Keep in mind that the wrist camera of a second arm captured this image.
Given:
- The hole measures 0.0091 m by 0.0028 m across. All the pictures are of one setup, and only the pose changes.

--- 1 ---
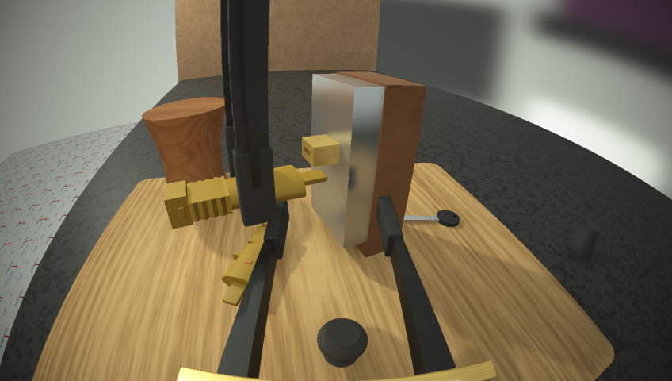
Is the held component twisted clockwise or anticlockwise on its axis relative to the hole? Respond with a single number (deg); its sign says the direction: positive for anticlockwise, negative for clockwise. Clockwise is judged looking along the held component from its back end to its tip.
-0.6

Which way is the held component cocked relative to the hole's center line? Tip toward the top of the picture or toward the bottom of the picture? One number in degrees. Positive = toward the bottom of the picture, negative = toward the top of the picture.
-0.4

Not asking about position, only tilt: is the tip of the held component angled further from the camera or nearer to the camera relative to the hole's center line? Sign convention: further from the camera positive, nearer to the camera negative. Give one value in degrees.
1.6

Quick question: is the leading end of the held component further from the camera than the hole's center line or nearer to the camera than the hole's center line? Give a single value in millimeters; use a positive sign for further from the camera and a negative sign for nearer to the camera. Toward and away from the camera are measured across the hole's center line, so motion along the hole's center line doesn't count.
-18

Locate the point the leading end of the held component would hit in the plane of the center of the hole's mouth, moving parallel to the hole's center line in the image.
x=323, y=175

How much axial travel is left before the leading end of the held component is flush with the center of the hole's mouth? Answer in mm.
0 mm

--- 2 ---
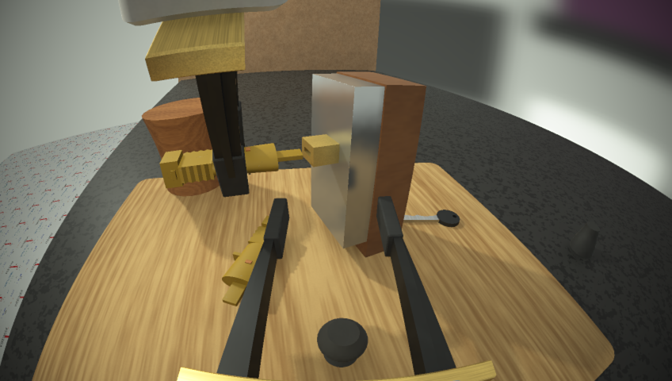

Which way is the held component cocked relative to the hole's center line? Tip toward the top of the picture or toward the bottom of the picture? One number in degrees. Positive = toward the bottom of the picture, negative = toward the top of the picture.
2.9

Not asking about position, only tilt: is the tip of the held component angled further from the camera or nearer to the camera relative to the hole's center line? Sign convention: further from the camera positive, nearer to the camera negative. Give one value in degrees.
-7.5

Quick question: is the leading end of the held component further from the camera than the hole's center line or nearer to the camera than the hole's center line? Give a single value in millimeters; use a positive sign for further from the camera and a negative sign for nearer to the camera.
-2

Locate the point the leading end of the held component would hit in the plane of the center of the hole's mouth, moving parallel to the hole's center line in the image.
x=308, y=152

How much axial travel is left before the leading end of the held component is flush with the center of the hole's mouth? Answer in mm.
4 mm

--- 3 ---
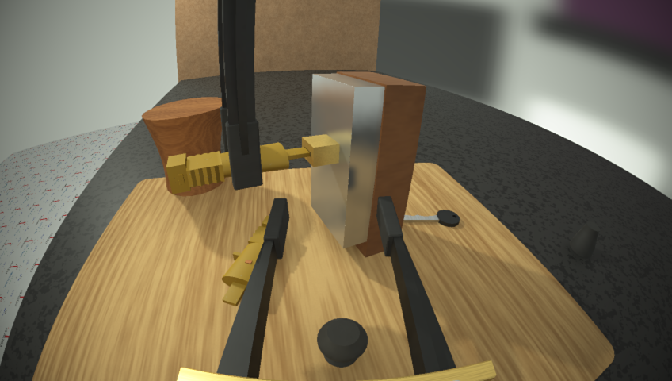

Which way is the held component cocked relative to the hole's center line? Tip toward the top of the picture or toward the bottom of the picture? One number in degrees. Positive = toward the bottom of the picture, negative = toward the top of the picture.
0.0

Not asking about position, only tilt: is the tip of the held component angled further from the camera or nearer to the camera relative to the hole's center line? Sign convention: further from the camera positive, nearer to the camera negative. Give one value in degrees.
0.0

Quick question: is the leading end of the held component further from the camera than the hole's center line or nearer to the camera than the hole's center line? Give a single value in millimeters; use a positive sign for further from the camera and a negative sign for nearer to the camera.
0

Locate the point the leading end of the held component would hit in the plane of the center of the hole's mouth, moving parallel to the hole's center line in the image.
x=307, y=151

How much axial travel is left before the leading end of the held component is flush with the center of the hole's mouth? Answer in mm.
0 mm

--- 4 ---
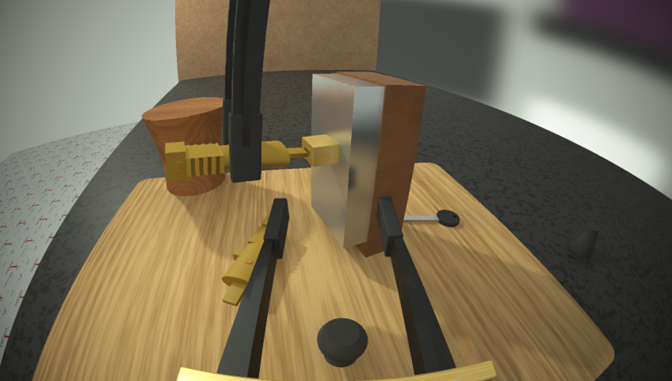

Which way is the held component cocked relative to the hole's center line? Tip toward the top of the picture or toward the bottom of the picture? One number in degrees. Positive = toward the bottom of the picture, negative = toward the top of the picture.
4.8

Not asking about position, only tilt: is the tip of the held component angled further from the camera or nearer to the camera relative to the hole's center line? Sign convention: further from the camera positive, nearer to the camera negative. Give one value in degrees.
8.0

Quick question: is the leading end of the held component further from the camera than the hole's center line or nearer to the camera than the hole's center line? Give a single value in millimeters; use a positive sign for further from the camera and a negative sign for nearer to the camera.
2

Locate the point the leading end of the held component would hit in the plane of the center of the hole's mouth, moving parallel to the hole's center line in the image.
x=306, y=151

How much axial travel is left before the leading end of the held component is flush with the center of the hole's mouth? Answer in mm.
1 mm

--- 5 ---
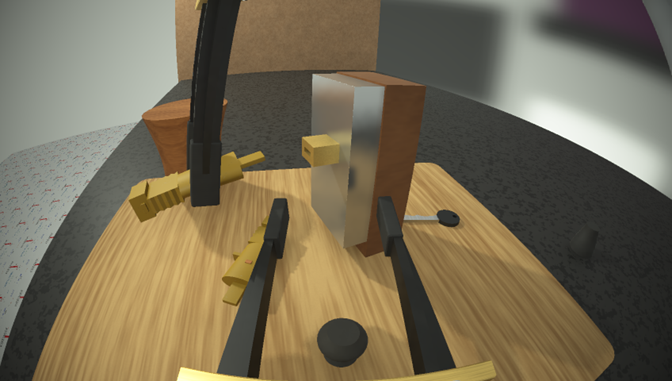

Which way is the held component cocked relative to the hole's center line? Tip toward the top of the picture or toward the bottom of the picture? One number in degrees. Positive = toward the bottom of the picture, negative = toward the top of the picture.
-10.2

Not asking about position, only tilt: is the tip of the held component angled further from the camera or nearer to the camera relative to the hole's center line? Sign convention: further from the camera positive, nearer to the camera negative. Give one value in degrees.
-1.2

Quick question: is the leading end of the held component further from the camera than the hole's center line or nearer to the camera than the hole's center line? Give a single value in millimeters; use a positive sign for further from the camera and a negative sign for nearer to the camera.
3

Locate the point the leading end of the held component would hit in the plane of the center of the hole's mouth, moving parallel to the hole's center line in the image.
x=305, y=149

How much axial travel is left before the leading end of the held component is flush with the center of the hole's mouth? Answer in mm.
24 mm

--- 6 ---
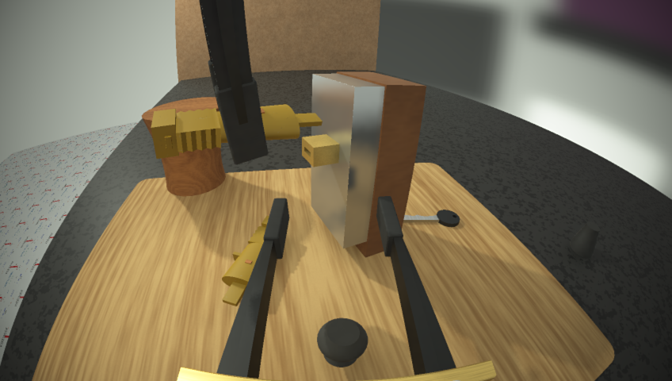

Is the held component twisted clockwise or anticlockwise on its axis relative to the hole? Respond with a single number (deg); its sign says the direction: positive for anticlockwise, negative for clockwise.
-13.1

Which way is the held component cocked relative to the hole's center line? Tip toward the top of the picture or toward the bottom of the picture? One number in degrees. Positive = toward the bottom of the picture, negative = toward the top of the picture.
2.3

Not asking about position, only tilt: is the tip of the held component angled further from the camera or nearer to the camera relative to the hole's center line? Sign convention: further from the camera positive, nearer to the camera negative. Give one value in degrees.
3.4

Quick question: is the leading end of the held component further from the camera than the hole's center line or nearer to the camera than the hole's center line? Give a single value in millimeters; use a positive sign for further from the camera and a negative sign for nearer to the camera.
-22

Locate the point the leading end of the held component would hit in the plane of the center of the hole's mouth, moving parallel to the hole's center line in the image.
x=319, y=119

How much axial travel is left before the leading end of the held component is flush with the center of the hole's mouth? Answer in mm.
0 mm

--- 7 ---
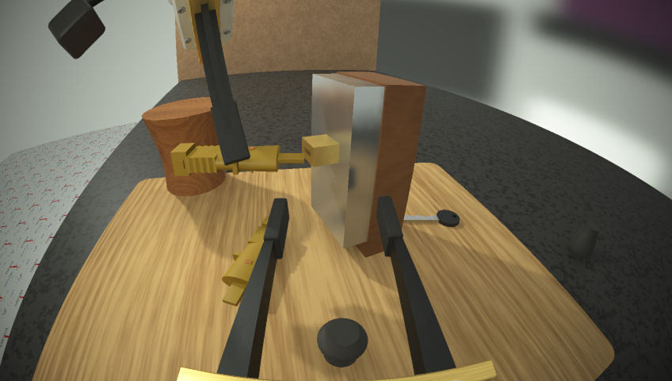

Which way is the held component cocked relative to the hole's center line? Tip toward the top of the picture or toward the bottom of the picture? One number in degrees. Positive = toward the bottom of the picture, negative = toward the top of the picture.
9.0

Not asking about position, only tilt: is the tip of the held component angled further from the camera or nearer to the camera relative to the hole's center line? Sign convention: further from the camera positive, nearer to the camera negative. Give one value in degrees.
-19.1

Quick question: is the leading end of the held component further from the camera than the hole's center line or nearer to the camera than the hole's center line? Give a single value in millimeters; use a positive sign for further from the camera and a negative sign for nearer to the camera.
-1

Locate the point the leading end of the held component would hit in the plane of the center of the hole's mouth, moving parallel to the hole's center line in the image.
x=309, y=157

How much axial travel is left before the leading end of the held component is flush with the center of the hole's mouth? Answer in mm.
3 mm

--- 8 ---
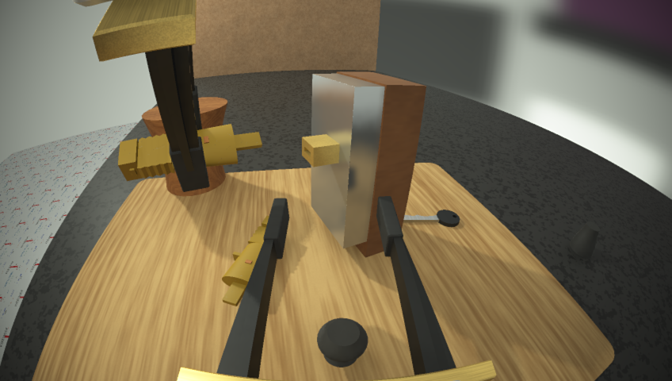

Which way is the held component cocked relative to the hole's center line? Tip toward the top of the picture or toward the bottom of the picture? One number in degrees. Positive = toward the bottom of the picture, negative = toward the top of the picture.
0.8

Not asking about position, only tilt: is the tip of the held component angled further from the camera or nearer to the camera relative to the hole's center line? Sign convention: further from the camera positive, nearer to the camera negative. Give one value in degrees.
0.3

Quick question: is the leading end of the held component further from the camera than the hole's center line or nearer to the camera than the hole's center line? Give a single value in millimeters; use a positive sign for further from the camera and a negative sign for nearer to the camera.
1

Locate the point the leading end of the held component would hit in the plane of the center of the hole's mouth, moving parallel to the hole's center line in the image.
x=304, y=133

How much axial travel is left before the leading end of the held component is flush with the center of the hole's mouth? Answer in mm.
24 mm
